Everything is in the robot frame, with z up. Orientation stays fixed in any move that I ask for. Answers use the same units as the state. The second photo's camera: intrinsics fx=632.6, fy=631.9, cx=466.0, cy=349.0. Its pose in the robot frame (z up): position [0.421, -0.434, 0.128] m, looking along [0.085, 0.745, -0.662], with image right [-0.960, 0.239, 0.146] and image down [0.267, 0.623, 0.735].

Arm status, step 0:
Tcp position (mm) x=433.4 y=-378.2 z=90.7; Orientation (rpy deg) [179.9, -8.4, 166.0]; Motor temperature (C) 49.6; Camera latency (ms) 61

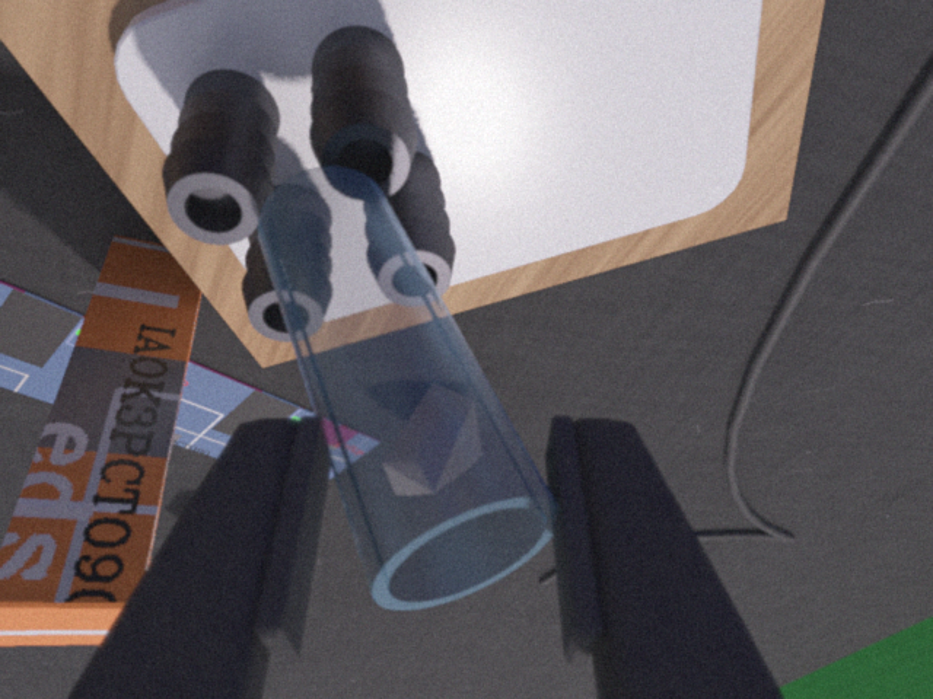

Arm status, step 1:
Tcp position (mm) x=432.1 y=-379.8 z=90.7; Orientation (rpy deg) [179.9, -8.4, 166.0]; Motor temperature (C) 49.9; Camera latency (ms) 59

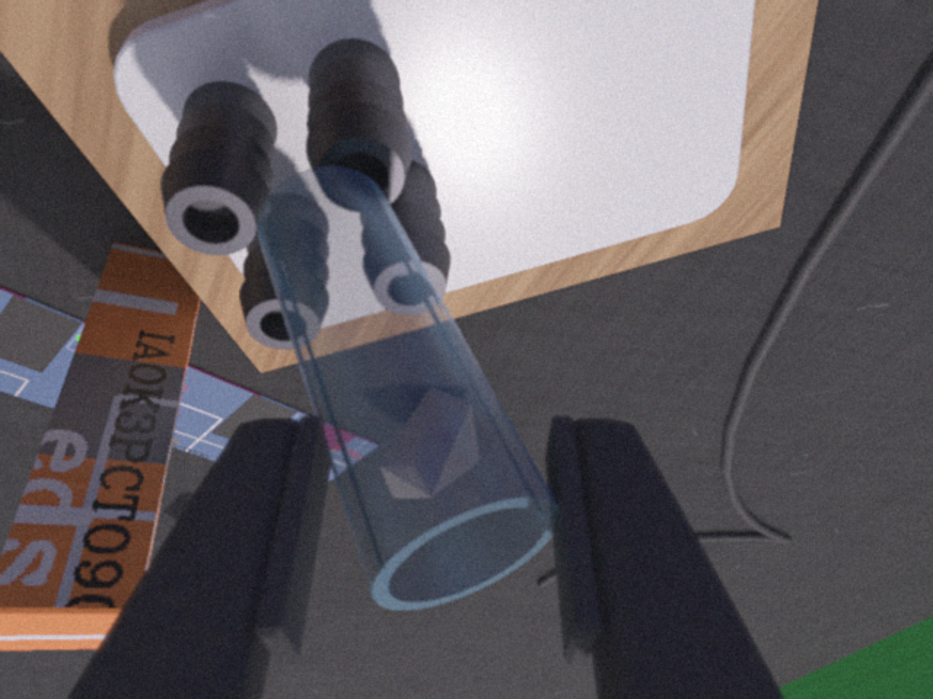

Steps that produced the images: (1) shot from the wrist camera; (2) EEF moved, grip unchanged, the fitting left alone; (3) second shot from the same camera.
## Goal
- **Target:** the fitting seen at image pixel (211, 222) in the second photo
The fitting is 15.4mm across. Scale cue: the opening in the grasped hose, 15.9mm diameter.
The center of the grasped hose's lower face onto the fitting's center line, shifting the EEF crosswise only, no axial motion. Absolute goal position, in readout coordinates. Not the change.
x=447.6 y=-383.9 z=90.7

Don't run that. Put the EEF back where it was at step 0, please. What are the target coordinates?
x=433.4 y=-378.2 z=90.7
